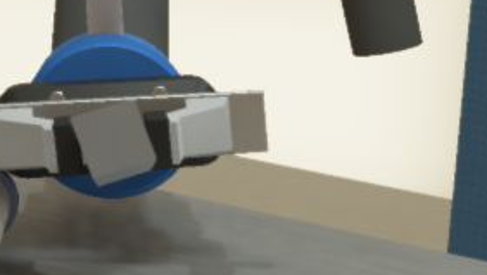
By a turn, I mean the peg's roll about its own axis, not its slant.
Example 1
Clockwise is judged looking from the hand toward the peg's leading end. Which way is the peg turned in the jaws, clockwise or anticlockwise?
Clockwise
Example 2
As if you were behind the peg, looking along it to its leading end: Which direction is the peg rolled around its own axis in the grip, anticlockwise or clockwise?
Clockwise
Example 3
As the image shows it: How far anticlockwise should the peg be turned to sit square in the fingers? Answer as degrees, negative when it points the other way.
-14
